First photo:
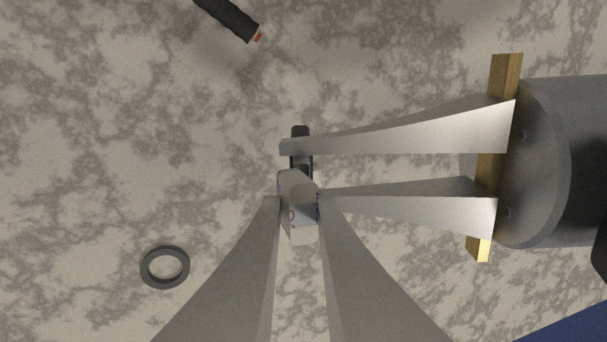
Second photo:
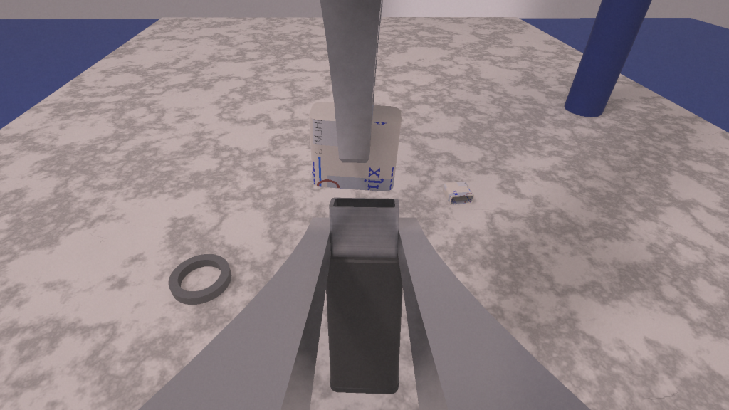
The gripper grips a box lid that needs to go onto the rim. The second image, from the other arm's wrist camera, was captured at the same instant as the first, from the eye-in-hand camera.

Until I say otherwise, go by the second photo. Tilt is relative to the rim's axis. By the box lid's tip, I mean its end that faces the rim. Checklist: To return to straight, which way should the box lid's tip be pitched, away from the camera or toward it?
The tip should be pitched 16.6° toward the camera.

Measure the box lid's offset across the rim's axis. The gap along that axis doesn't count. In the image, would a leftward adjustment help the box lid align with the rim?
No

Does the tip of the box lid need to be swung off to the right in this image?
Yes.

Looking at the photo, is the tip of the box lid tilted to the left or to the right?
To the left.

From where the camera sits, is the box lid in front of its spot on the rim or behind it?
behind
